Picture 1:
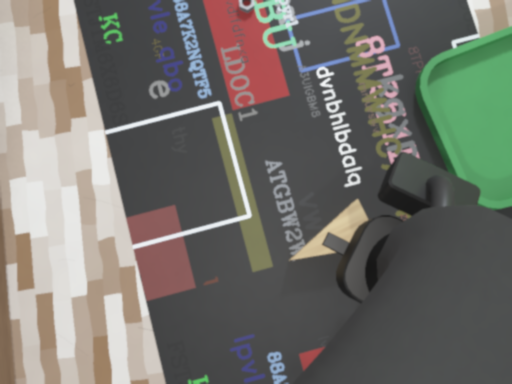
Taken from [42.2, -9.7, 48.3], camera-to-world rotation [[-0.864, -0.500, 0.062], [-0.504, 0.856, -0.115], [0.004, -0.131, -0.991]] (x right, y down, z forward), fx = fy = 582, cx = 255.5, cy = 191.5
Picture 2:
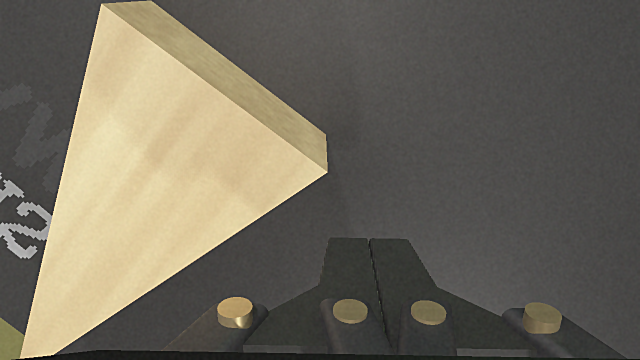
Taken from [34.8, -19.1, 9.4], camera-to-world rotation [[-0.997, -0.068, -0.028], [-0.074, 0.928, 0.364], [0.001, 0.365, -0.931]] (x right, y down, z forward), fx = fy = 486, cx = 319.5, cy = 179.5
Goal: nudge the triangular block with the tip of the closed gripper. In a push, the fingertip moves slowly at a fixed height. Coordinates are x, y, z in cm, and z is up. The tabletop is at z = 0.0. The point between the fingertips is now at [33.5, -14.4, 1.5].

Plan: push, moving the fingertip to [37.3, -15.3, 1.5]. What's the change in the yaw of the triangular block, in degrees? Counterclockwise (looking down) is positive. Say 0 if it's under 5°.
0

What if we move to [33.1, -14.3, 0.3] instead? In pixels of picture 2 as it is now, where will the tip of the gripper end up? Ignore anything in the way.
[380, 238]
